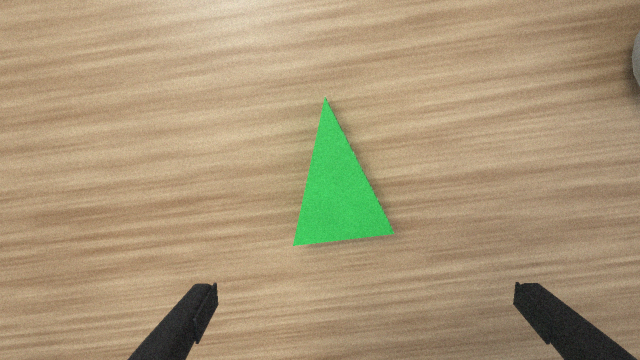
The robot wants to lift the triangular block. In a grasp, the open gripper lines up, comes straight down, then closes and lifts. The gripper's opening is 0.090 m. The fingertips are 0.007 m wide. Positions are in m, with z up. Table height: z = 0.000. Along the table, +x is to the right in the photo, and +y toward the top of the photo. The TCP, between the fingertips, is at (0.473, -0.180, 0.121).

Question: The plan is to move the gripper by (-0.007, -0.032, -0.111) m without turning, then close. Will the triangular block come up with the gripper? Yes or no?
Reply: No

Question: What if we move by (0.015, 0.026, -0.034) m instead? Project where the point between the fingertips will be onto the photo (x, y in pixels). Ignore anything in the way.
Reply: (398, 182)

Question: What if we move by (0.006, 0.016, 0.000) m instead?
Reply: (387, 244)

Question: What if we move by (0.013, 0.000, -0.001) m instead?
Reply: (405, 293)
